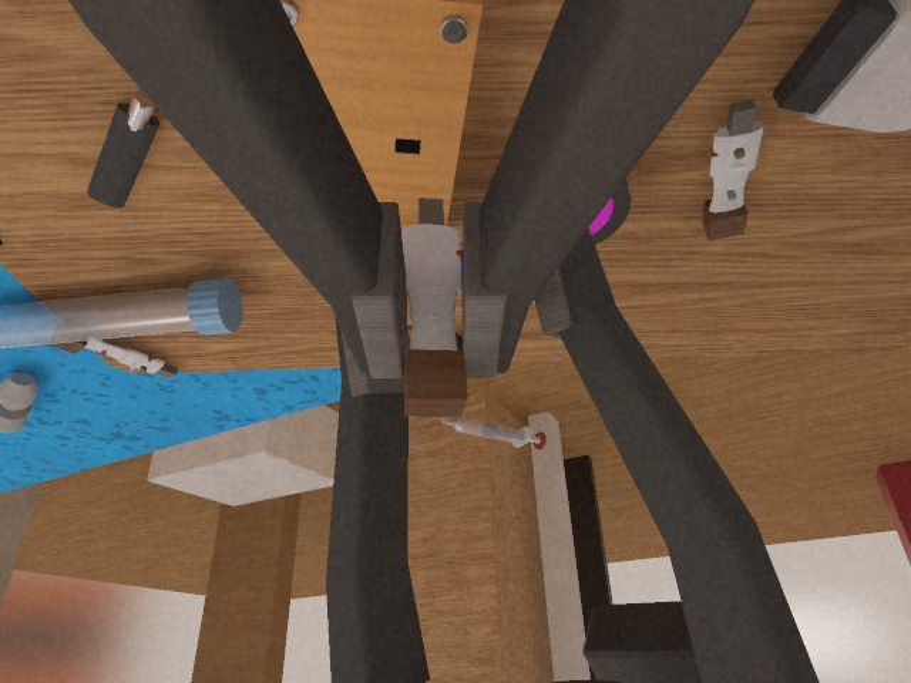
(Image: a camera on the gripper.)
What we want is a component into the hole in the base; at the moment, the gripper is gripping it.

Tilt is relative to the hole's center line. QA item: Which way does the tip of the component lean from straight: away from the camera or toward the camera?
The tip leans 2° toward the camera.
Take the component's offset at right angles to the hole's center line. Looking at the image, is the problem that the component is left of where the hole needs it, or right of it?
It's right of it.
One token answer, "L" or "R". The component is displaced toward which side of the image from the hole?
R
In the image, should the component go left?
Yes
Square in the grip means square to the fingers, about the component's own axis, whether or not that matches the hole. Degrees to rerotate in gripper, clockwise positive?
-7°
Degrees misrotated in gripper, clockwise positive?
+7°
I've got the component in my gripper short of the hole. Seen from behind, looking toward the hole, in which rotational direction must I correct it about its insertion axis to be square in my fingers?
Counter-clockwise
